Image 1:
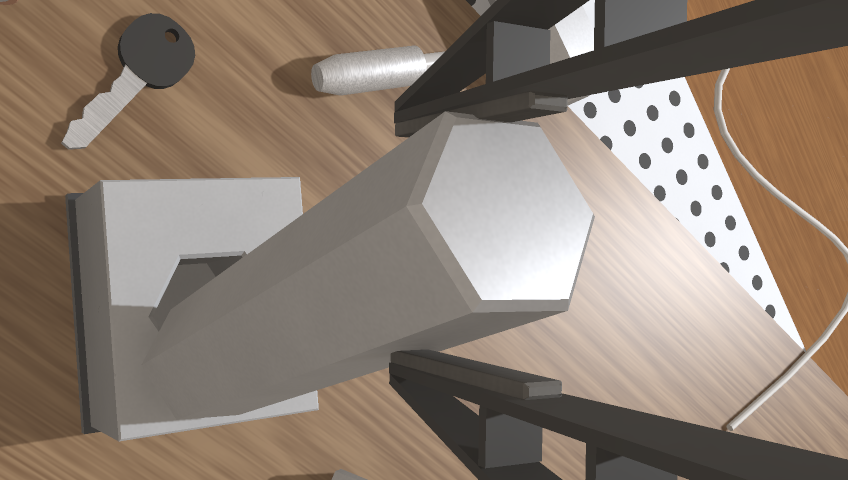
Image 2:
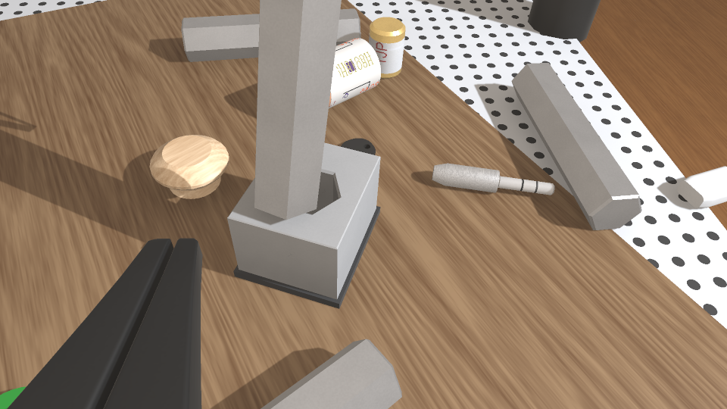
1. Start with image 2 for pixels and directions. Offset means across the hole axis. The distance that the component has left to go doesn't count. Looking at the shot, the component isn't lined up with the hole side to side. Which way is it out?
Left
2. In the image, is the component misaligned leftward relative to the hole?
Yes
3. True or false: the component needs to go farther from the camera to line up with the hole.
True
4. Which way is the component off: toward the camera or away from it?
Toward the camera, 8.4 mm.
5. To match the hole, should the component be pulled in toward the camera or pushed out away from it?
Pushed out
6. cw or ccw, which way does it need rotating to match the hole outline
ccw
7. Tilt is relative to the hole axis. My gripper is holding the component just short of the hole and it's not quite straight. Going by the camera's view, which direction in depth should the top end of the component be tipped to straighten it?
Toward the camera
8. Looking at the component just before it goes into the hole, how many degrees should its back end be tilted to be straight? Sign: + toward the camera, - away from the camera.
+8°
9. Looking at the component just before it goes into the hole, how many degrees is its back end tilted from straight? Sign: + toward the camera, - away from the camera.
-8°
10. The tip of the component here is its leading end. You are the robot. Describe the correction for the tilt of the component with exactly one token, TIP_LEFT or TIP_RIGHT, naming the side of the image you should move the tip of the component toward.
TIP_RIGHT
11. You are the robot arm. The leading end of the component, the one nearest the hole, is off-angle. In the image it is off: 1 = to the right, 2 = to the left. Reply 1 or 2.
2
